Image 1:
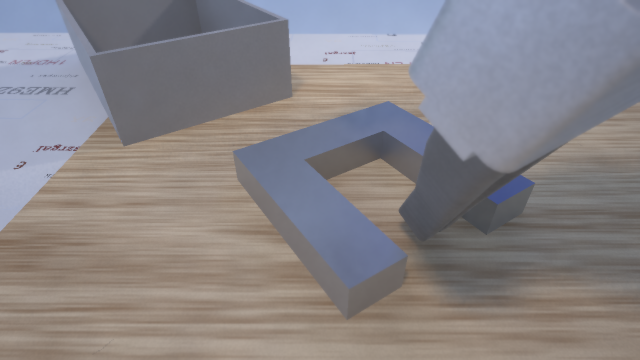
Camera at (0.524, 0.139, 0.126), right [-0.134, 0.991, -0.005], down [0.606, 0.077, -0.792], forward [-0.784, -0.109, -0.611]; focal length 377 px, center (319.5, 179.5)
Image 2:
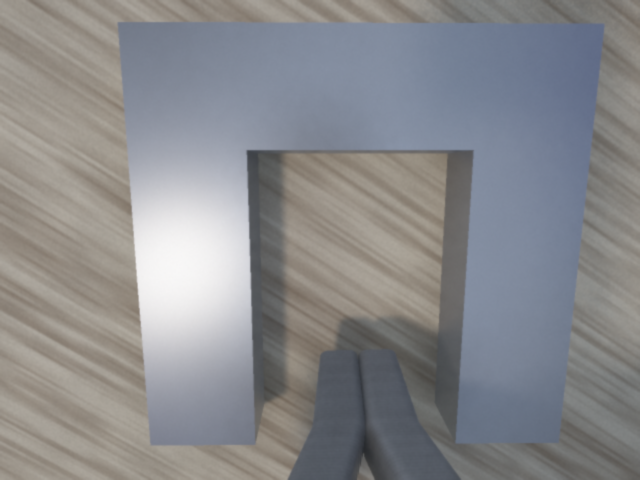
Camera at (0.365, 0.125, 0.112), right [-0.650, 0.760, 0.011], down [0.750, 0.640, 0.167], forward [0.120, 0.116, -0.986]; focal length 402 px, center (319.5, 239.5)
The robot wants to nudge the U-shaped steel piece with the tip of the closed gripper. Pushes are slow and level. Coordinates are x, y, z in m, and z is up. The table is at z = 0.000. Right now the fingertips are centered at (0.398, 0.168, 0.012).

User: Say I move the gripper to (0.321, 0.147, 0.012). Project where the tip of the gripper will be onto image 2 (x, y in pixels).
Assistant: (502, 89)

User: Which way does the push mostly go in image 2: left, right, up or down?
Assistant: up

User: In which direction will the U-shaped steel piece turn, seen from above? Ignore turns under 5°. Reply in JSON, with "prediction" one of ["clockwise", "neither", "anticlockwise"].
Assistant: {"prediction": "anticlockwise"}

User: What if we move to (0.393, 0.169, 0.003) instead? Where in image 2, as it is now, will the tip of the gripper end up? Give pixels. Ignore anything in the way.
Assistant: (369, 346)

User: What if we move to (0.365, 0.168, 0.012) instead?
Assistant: (442, 279)
